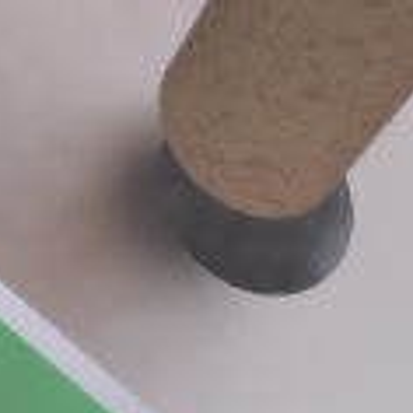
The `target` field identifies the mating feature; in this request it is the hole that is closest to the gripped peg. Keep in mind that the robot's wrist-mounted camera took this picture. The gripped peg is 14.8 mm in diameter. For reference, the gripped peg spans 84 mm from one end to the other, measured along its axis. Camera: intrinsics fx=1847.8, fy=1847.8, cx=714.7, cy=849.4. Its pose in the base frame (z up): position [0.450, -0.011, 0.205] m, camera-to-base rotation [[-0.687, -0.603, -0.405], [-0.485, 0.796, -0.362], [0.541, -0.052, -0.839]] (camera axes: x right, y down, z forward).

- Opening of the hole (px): (258, 195)
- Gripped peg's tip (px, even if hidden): (245, 137)
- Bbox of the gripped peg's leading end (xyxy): [172, 66, 315, 208]
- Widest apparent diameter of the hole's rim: 219 px
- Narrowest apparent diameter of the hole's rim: 176 px
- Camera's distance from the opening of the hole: 16.7 cm
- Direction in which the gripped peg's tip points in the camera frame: [-0.56, 0.17, 0.81]
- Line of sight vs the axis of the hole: 29°
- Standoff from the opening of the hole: 7.2 mm
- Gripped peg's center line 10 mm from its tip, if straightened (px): (289, 86)
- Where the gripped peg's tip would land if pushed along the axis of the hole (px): (217, 170)
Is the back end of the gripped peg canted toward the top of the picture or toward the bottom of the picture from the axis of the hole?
Up
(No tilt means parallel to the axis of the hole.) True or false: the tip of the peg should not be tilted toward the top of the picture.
False
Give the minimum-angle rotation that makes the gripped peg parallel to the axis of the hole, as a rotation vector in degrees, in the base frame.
[-6, -3, 0]
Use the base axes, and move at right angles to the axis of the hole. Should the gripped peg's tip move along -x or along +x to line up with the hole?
-x
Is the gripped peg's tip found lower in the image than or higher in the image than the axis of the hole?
Higher
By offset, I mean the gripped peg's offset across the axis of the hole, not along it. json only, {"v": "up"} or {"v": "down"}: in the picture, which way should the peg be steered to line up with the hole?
{"v": "down"}
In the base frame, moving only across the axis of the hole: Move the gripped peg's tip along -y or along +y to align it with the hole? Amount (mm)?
-y, 0.9 mm
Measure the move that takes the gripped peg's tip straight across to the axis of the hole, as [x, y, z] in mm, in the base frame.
[-3.6, -0.9, 0.0]
